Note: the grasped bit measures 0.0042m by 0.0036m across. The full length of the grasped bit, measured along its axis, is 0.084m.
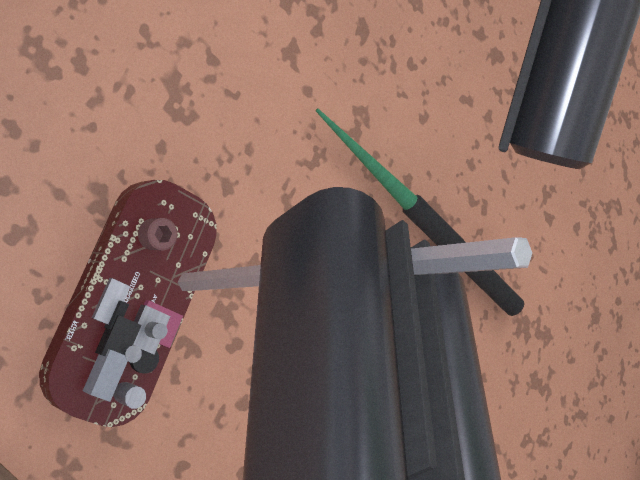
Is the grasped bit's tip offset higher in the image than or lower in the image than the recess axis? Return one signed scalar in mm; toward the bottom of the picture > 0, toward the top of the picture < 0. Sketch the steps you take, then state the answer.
Tip at [186, 282], recess at [163, 234]
Gap along the axis ≈ 22.5 mm
Pushed straight in, it lands at [142, 278]
Its miss has a component of 44.7 px toward the bottom of the picture
Scale that way ≈ 4.28 px/mm
Offset = 44.7 / 4.28 = 10.4 mm
Answer: 10.4

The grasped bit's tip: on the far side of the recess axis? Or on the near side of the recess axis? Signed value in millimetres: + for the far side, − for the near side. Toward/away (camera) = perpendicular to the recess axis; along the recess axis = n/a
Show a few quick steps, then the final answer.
Tip at [186, 282], recess at [163, 234]
Gap along the axis ≈ 22.5 mm
Pushed straight in, it lands at [142, 278]
Its miss has a component of 19.2 px to the near side
Scale that way ≈ 4.01 px/mm
Offset = 19.2 / 4.01 = 4.8 mm
Answer: -4.8

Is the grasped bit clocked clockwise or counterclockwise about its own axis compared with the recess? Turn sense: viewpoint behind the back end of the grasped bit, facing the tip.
clockwise

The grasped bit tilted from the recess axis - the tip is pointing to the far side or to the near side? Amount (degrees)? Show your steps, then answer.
Tip at [186, 282]
50 mm back along its center line: [341, 268]
If it were straight, that would be at [332, 296]
The difference has a component of 8.8 px to the far side
At about 5.12 px/mm, that's 8.8 / 5.12 = 1.7 mm
Its back end leans asin(1.7 / 50) = 2° that way, so its tip points to the near side
Answer: near side, 2 degrees
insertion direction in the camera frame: [-0.59, -0.01, 0.81]
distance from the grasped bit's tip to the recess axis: 11.5 mm
